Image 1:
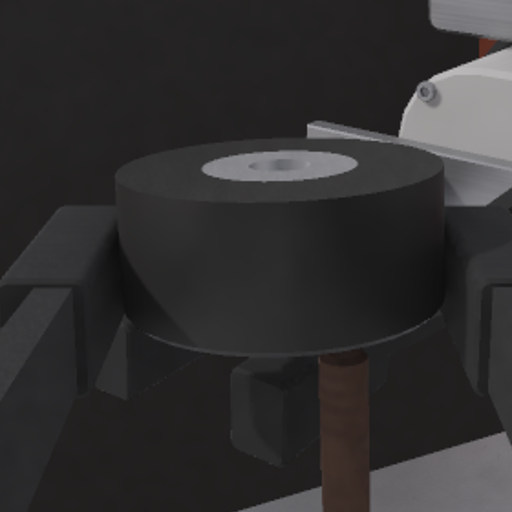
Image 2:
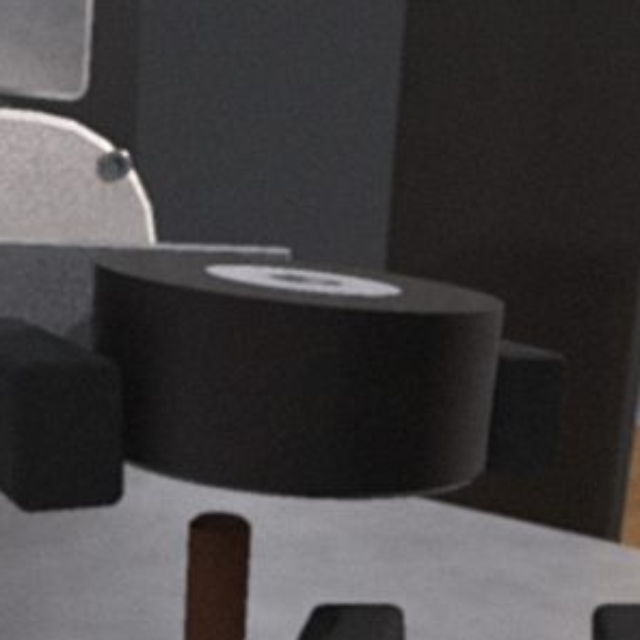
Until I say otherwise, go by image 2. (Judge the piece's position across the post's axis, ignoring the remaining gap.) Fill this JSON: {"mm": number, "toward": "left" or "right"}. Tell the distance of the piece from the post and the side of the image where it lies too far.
{"mm": 6.9, "toward": "right"}
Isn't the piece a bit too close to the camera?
No
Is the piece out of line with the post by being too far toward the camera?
No
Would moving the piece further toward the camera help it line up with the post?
Yes
